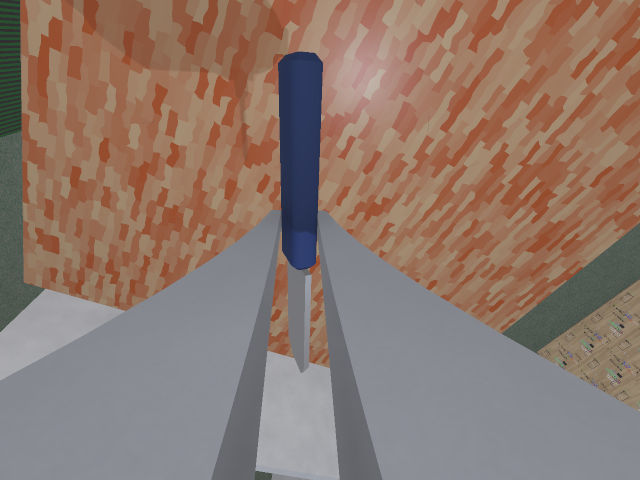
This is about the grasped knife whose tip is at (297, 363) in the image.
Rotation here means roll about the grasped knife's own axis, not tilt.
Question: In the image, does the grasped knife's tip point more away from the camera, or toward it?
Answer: away

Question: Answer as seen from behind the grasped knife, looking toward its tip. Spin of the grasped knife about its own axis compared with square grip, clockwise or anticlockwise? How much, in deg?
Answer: anticlockwise, 19 deg

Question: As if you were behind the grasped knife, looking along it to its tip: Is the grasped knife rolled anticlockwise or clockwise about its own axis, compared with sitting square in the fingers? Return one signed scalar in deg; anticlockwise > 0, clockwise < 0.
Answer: 19

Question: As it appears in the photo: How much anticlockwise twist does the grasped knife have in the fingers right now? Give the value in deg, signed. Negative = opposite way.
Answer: 19

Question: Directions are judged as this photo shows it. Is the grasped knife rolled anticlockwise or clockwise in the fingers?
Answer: anticlockwise
